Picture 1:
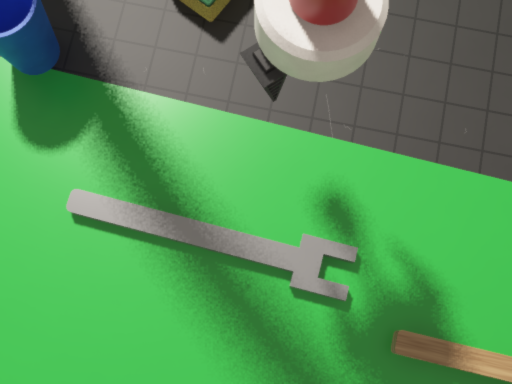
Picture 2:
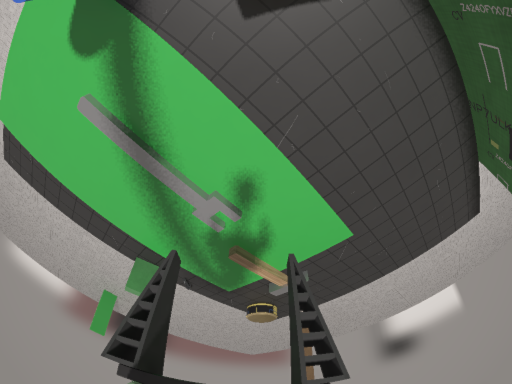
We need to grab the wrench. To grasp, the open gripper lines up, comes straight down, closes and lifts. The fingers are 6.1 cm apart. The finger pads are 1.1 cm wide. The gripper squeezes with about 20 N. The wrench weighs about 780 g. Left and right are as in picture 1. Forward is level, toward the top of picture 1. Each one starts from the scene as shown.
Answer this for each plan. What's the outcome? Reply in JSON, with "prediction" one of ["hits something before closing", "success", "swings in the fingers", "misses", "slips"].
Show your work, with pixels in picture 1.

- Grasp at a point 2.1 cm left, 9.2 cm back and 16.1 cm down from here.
Open fingertips: [245, 247] and [298, 212]
Their height above the table: 0.8 cm
Way in: a finger hits the wrench at [248, 251].
Answer: {"prediction": "hits something before closing"}

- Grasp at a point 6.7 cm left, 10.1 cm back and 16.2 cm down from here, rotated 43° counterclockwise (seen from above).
Open fingertips: [216, 270] and [231, 209]
Their height above the table: 0.6 cm
Way in: clear.
The fingers overlap it by 0.7 cm from their tips.
Width at the pads: 2.3 cm
Once gripped, the pads press on it head-on.
Weight: about 780 g
Center of mass: [222, 240], 0.1 cm horizontally from the middle of where it's gripped
The pads can hold that.
Answer: {"prediction": "success"}

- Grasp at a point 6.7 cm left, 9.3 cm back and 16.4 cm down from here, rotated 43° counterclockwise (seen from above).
Open fingertips: [216, 262] and [231, 201]
Their height above the table: 0.5 cm
Way in: clear.
The fingers overlap it by 0.9 cm from their tips.
Width at the pads: 2.2 cm
Once gripped, the pads press on it head-on.
Weight: about 780 g
Center of mass: [222, 240], 0.1 cm horizontally from the middle of where it's gripped
The pads can hold that.
Answer: {"prediction": "success"}

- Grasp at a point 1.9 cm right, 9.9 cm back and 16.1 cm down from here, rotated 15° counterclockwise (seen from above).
Open fingertips: [293, 261] and [334, 214]
Their height above the table: 0.8 cm
Way in: a finger hits the wrench at [289, 257].
Answer: {"prediction": "hits something before closing"}

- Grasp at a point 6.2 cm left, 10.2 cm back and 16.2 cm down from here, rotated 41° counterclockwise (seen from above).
Open fingertips: [220, 272] and [237, 210]
Their height above the table: 0.7 cm
Way in: clear.
The fingers overlap it by 0.6 cm from their tips.
Width at the pads: 2.3 cm
Once gripped, the pads press on it head-on.
Weight: about 780 g
Center of mass: [222, 240], 0.7 cm horizontally from the middle of where it's gripped
The pads can hold that.
Answer: {"prediction": "success"}
